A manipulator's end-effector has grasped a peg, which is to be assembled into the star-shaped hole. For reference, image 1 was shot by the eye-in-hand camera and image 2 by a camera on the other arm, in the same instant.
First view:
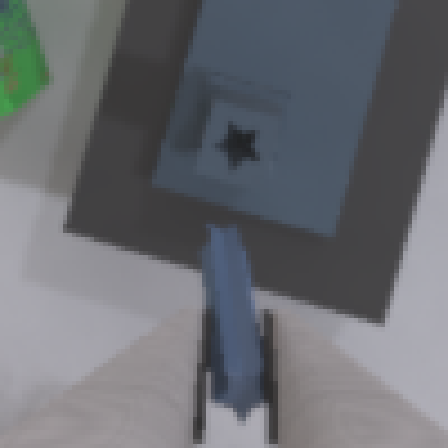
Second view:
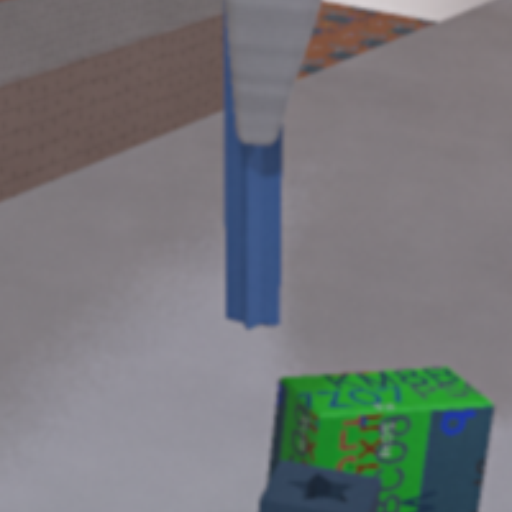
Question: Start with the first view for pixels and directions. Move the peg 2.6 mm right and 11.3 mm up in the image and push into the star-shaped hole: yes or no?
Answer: No. Tilt the peg's rear end 4.4° left and 5.6° up in the image, pivoting on its tip. Turn it 14.6° clockwise, as seen from its rear end. Then make that move, and slide it straight in.
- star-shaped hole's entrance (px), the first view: (238, 145)
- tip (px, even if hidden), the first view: (222, 242)
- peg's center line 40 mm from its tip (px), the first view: (239, 371)
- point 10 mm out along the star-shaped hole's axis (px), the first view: (238, 158)
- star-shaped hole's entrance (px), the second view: (322, 488)
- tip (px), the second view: (255, 320)
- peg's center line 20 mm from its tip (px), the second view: (255, 179)
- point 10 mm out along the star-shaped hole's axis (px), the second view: (330, 421)
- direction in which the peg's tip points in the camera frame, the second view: [0.02, 0.89, 0.45]
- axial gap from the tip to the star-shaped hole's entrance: 22.6 mm
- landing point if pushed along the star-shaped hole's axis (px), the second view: (238, 474)
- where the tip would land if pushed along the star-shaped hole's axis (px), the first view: (225, 205)
